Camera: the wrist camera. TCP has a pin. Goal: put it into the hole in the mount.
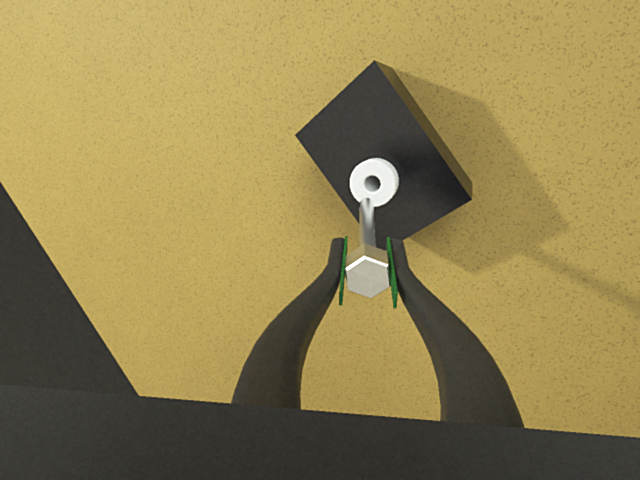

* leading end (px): (366, 203)
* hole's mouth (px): (372, 184)
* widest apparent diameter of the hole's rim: 17 px
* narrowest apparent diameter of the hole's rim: 17 px
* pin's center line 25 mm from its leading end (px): (366, 226)
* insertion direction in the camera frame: [0.38, -0.33, 0.86]
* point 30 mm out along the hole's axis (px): (352, 200)
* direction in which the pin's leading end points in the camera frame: [0.11, -0.44, 0.89]
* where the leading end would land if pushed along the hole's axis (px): (370, 199)
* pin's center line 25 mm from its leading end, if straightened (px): (348, 219)

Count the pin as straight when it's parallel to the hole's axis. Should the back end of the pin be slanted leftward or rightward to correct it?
It should be slanted leftward.

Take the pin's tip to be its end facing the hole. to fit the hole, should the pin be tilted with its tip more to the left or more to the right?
right

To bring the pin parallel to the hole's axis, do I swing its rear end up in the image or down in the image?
up

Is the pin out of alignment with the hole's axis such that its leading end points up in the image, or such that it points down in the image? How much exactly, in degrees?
4.9 degrees up

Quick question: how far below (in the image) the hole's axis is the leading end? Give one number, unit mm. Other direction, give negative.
7.0
